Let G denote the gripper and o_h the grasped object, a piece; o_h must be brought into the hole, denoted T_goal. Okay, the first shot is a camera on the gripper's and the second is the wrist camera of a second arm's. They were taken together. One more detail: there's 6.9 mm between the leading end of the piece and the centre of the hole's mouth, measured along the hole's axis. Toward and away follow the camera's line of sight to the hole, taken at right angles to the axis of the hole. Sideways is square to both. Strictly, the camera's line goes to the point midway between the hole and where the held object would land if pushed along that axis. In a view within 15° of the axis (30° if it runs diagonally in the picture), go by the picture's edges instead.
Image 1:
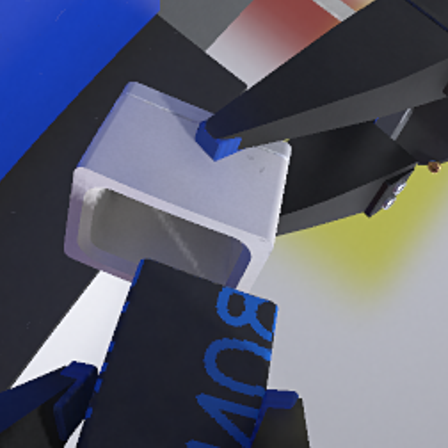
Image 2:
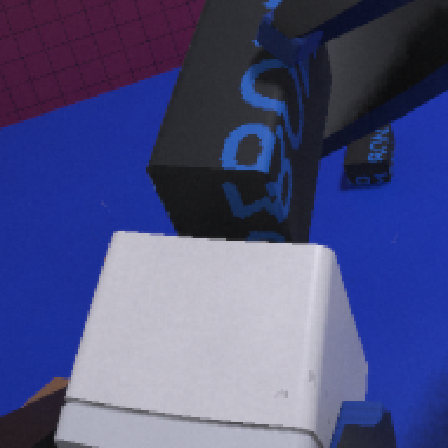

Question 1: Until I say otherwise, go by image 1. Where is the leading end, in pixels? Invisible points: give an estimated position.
(201, 301)
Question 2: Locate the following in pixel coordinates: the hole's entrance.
(159, 251)
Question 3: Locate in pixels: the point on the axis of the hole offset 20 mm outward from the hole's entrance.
(131, 333)
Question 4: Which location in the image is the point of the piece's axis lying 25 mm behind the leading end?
(173, 414)
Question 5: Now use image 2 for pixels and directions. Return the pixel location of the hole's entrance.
(250, 312)
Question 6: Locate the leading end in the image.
(228, 231)
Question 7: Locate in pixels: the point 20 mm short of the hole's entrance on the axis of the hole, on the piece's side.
(270, 201)
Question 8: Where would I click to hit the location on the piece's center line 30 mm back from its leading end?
(264, 78)
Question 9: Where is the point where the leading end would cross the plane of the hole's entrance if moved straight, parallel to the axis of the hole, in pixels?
(218, 274)
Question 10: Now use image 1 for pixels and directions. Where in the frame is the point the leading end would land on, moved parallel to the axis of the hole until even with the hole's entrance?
(208, 274)
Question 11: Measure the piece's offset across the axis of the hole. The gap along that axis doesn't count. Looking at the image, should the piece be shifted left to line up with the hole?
Yes
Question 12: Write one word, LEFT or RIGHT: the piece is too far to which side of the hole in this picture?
RIGHT
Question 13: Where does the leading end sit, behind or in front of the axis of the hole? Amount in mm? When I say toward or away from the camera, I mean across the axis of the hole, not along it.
Behind, 2.3 mm
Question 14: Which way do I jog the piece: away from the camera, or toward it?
toward
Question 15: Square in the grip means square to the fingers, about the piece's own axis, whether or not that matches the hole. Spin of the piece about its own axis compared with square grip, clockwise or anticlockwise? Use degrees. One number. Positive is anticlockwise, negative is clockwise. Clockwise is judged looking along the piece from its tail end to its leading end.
-24
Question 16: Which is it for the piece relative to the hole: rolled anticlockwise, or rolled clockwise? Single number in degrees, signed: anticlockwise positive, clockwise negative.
0
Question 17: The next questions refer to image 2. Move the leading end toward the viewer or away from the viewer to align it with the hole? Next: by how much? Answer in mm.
Away, 9.6 mm
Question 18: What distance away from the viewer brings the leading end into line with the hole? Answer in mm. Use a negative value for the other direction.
9.6
